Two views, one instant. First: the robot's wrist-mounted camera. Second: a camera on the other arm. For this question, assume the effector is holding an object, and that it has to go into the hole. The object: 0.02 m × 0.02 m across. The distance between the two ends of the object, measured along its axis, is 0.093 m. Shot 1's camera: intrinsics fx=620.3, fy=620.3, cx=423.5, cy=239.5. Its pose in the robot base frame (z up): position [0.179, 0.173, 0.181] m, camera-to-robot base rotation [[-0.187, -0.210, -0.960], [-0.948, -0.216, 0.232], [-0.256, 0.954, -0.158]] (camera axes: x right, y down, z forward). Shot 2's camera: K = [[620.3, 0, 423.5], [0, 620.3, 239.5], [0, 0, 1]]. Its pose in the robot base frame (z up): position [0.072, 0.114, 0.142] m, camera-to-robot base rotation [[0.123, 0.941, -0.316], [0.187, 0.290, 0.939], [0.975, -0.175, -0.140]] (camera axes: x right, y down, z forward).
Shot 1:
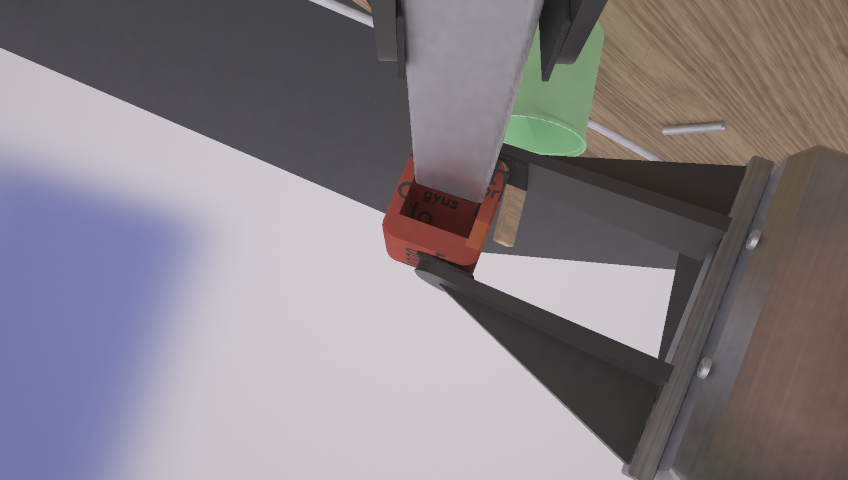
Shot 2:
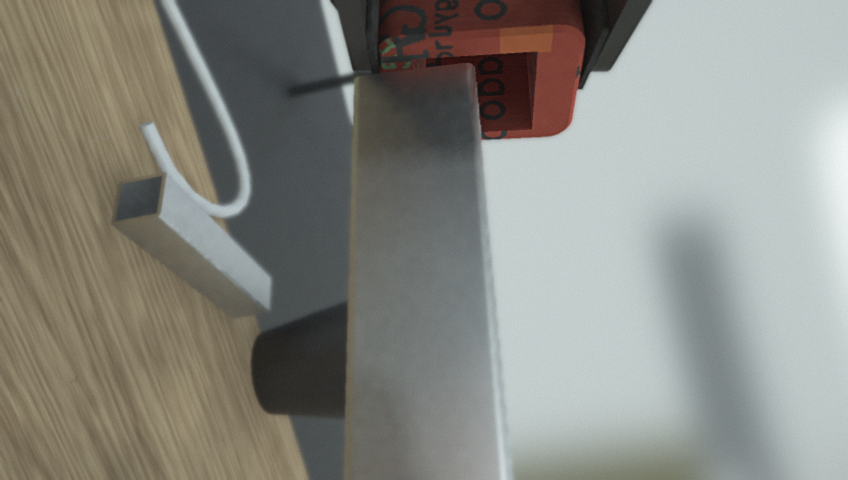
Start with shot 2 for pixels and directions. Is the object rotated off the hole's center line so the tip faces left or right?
left
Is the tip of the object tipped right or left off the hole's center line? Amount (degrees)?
left, 2.9°
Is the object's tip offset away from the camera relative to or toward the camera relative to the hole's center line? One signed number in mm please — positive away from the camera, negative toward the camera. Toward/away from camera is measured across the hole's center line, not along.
+0.4
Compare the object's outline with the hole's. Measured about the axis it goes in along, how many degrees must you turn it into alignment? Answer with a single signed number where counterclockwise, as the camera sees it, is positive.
-1.6 degrees
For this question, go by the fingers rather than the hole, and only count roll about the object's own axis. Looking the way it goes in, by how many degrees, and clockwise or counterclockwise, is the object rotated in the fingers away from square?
It's rotated 18.2° clockwise away from square.
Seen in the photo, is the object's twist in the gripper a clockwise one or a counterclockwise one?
It's a clockwise twist.
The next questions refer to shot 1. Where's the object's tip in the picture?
(459, 161)
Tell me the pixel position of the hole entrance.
(446, 193)
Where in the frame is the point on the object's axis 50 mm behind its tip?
(469, 73)
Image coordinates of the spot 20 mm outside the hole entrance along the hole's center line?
(449, 166)
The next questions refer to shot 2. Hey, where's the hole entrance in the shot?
(476, 96)
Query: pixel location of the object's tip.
(421, 108)
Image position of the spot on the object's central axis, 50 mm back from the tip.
(432, 394)
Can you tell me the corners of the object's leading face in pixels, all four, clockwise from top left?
(351, 76), (474, 61), (481, 136), (376, 148)
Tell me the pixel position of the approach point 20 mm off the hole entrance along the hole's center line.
(478, 194)
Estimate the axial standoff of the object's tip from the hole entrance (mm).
2.2 mm
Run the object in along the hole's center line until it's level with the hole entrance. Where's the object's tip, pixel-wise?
(421, 99)
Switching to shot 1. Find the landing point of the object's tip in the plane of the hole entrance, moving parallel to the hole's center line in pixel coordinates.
(458, 164)
